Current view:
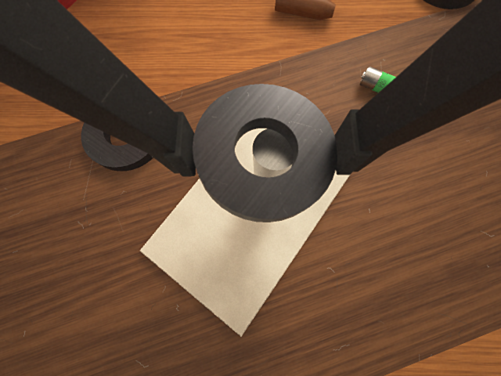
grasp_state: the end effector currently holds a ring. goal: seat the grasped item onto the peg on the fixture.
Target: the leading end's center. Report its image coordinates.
(263,155)

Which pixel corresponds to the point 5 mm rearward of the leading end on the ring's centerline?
(265,150)

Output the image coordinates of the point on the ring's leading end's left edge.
(196,146)

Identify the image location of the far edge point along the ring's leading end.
(269,97)

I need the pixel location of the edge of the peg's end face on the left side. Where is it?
(252,146)

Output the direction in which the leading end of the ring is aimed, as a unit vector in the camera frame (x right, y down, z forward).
[-0.09, 0.27, 0.96]

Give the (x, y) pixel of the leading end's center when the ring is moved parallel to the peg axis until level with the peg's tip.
(263,163)

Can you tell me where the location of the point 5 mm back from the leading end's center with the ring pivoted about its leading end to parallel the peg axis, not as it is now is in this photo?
(264,150)

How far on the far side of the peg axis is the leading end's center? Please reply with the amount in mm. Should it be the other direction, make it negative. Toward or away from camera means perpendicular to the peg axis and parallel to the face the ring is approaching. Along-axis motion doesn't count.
-8.1

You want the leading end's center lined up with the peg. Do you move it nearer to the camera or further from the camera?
further

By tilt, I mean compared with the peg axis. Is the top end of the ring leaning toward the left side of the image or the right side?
Right side
